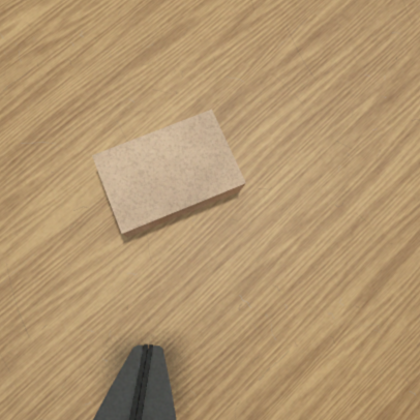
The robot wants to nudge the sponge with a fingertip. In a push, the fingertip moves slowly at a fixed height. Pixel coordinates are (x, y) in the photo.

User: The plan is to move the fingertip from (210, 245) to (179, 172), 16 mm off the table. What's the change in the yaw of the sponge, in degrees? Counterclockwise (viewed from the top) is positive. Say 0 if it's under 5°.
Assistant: 8
